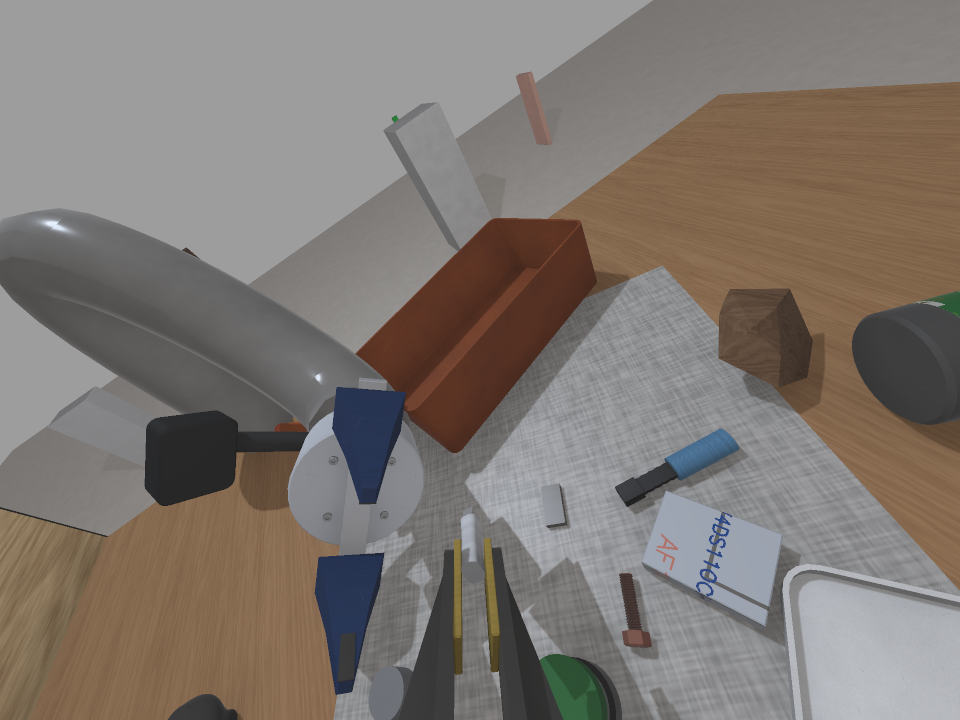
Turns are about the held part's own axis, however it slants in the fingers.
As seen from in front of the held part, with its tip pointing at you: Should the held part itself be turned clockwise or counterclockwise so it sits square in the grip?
counterclockwise
